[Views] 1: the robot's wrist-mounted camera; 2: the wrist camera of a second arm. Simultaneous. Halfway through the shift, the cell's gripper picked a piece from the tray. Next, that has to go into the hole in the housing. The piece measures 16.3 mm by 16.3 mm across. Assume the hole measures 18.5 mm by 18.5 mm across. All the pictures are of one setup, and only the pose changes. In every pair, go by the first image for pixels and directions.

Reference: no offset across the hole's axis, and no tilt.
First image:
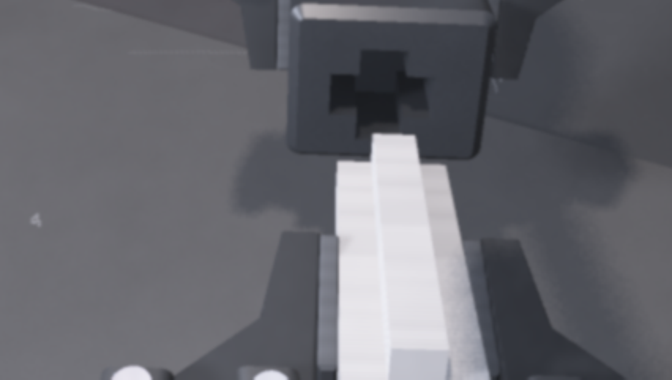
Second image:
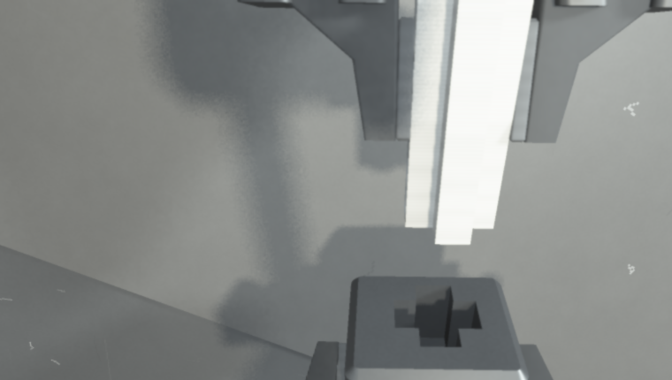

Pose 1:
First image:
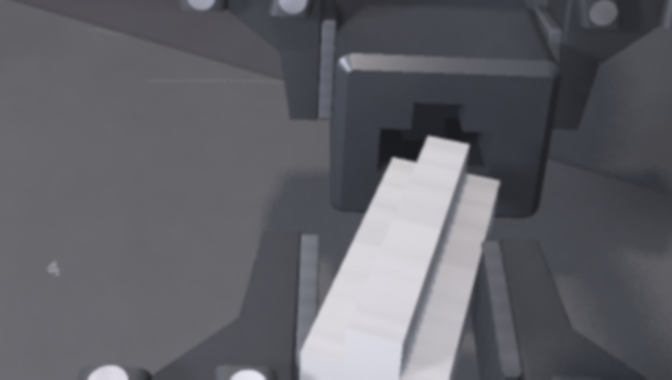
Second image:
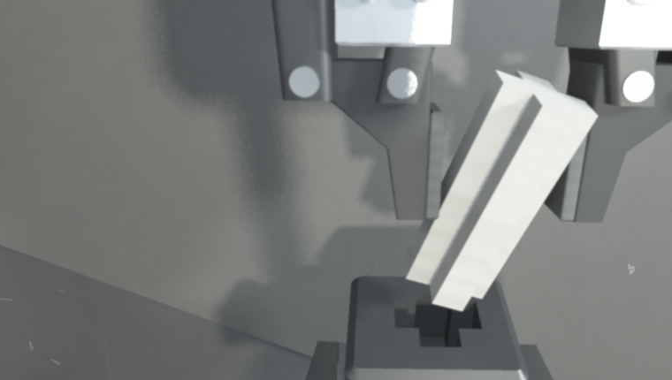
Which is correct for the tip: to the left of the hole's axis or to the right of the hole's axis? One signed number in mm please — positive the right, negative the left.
0.3
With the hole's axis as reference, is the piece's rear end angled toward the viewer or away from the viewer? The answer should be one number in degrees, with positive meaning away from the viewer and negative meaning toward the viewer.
-5
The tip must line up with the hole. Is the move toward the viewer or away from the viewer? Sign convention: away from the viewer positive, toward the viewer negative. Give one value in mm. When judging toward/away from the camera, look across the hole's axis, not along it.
1.7
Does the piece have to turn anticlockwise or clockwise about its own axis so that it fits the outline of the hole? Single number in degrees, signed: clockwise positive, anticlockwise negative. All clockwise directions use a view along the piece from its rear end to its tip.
0
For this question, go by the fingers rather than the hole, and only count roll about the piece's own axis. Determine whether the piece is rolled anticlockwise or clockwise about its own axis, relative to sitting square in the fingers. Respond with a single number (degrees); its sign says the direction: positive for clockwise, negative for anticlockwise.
0
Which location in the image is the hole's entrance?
(434, 152)
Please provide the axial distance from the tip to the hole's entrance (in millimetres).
11.8
